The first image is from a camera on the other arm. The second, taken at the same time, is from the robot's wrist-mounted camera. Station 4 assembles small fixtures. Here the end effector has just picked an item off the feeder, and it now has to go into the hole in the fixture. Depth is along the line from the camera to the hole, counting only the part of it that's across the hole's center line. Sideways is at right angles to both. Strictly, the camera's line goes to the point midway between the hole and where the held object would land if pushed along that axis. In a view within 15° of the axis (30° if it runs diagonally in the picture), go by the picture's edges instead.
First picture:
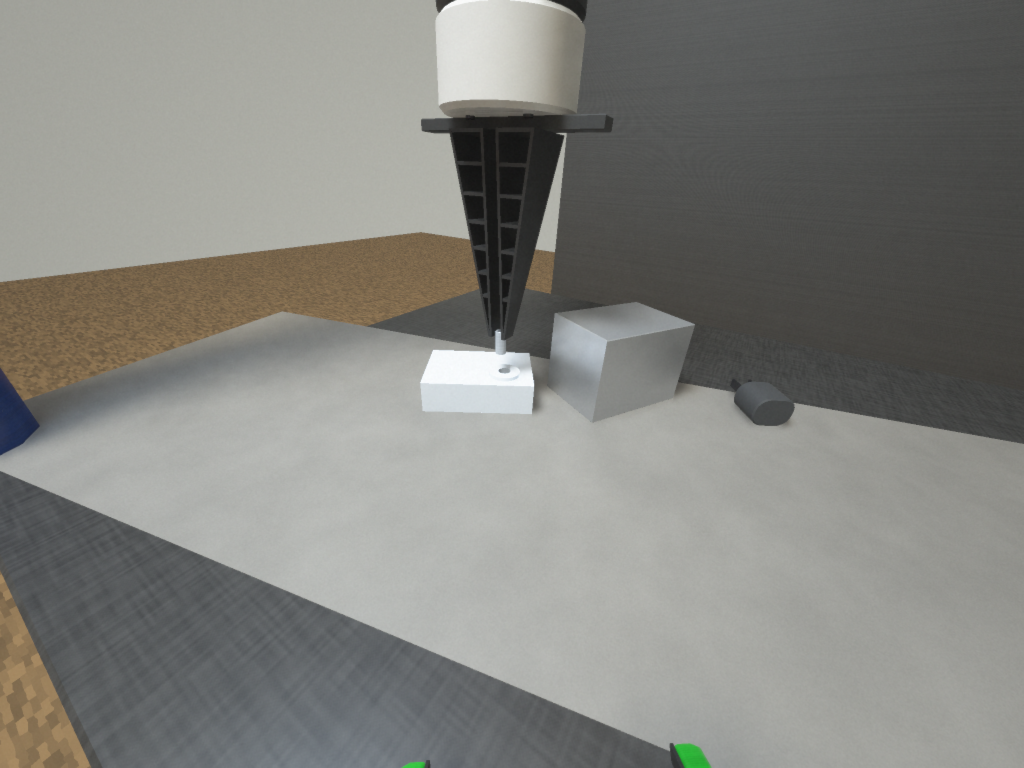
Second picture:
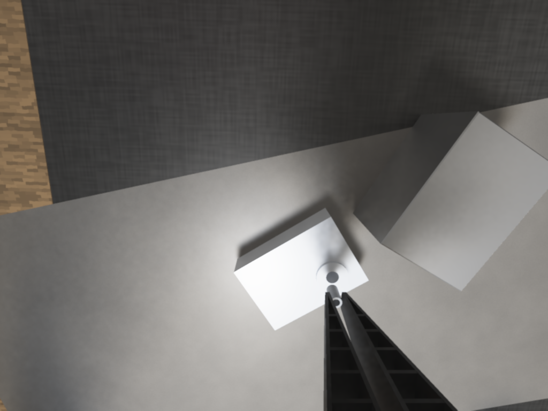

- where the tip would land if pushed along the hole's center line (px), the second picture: x=328, y=279
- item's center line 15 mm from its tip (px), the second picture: x=335, y=302
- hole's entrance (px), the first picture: x=504, y=370
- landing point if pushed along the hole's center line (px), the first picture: x=500, y=370

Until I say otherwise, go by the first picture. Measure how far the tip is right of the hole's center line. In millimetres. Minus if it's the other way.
-3
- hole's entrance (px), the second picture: x=332, y=277
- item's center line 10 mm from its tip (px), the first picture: x=500, y=339
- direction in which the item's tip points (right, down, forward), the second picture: [0.04, -0.24, 0.97]
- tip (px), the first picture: x=500, y=352
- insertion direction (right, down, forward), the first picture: [-0.04, 0.87, 0.50]

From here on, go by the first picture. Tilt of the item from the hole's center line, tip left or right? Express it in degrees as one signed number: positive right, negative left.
+1
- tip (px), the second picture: x=332, y=289
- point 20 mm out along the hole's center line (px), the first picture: x=505, y=344
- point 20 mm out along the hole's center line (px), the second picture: x=338, y=292
